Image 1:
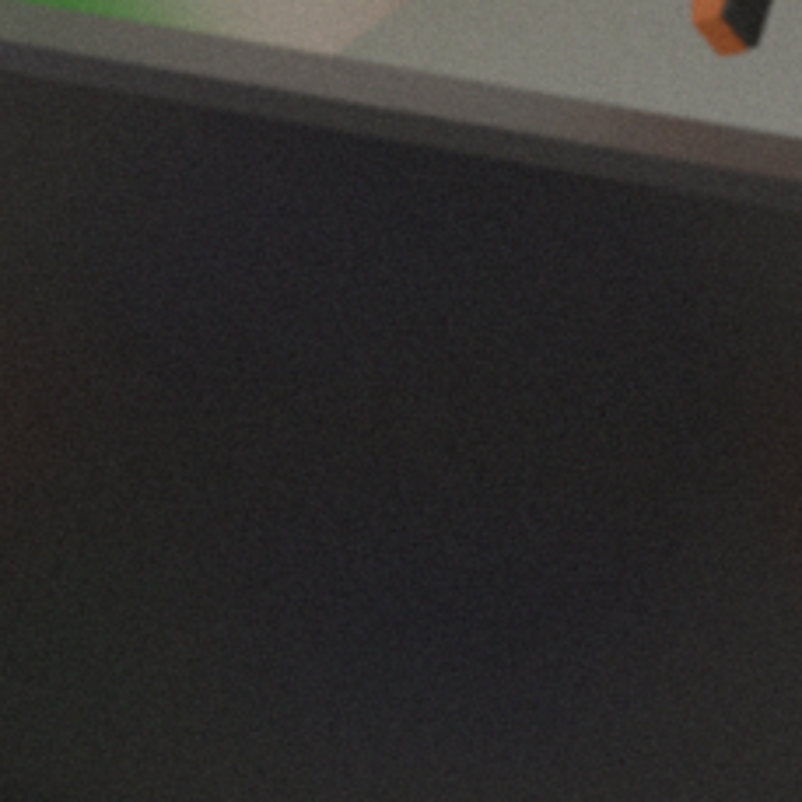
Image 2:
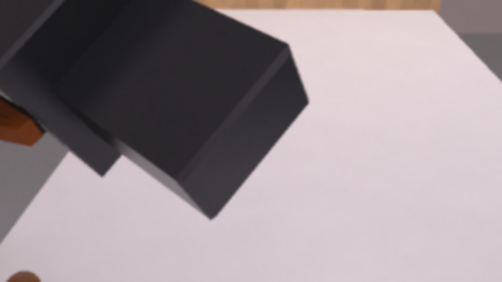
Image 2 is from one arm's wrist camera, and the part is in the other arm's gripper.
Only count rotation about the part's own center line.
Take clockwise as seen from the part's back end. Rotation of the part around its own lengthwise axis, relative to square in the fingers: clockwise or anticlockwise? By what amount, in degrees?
10° clockwise

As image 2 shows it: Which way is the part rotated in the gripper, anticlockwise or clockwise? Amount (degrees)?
10° anticlockwise

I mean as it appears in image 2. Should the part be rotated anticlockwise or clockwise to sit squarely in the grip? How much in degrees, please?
10° clockwise

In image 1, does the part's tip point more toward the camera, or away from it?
away

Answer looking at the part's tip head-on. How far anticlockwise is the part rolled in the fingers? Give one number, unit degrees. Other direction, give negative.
10
